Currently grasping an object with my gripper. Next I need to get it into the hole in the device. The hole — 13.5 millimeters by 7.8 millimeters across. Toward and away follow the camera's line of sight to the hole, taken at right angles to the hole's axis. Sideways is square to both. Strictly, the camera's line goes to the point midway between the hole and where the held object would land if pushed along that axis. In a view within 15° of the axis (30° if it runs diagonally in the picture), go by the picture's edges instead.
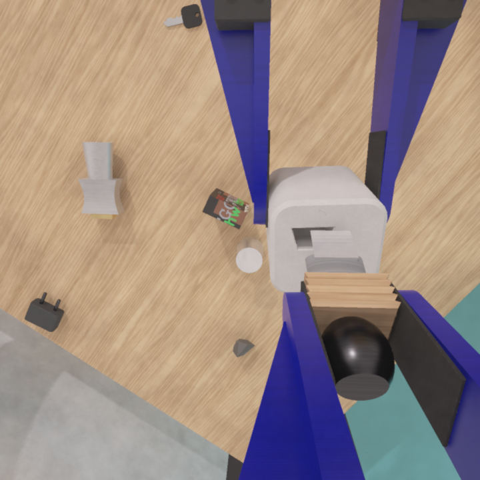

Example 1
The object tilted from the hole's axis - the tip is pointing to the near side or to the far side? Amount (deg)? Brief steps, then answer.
If it were straight, the object would be seen about 29° from end-on
It's seen about 38° from end-on
Its back end leans 38 - 29 = 9° to the far side, so its tip points to the near side
=> 9° to the near side
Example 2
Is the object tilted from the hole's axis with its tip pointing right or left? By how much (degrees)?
6° right
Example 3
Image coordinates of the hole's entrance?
(312, 238)
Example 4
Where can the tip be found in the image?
(328, 238)
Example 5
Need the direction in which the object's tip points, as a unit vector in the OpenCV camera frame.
[0.07, -0.60, 0.80]
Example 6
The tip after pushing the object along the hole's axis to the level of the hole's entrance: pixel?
(327, 236)
